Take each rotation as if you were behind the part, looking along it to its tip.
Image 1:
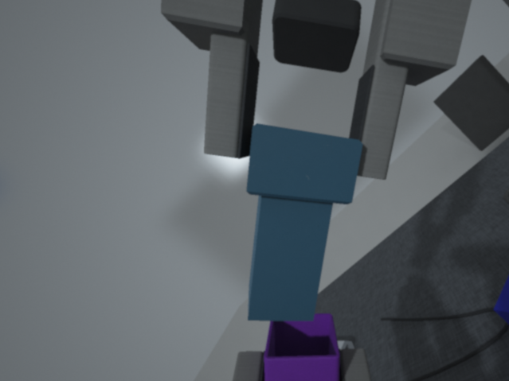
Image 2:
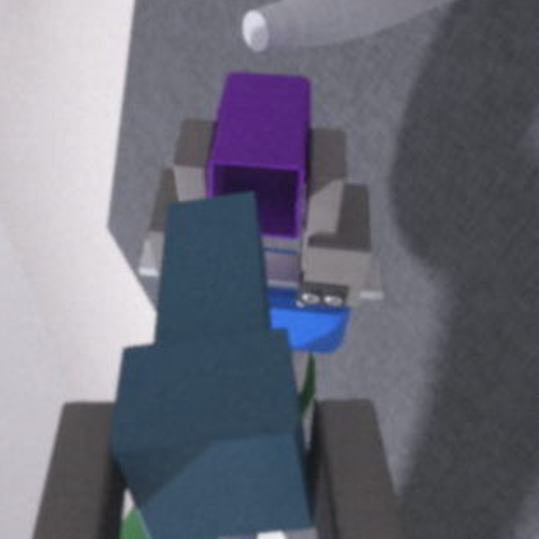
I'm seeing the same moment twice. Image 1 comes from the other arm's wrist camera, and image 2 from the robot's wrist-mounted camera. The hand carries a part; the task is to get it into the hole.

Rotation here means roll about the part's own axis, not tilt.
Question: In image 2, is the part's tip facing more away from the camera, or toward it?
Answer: Away

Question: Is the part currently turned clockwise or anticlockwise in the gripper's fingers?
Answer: Anticlockwise

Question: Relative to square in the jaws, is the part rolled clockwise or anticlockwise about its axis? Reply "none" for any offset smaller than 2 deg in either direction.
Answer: Anticlockwise
